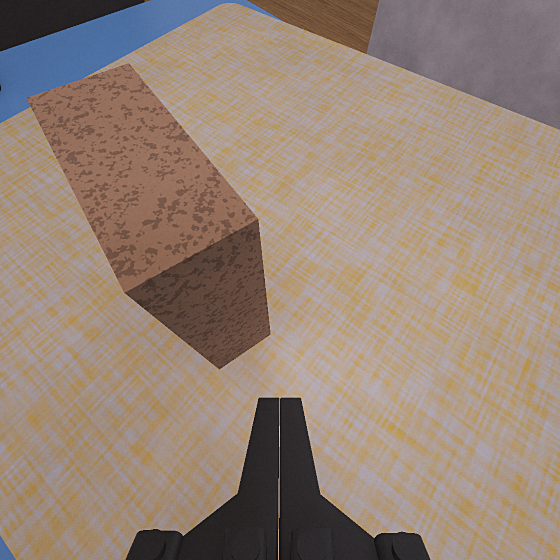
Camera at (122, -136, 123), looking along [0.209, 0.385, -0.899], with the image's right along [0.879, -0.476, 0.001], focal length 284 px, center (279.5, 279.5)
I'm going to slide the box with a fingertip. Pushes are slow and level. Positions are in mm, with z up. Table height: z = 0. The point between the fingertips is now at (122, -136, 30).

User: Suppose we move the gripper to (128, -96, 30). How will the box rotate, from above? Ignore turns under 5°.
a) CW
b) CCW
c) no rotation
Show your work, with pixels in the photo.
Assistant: The push goes from (279, 417) to (239, 299).
In the photo, it goes mostly up.
The center of mass is at (184, 250). Projected to the push's height, it's at (192, 265).
The push's line passes right of the center of mass.
Pushing up, right of the center of mass, turns it counterclockwise.
Answer: b

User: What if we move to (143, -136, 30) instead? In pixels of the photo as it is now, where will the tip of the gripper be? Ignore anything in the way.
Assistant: (339, 381)

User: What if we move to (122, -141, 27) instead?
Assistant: (287, 433)

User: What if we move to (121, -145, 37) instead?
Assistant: (293, 454)
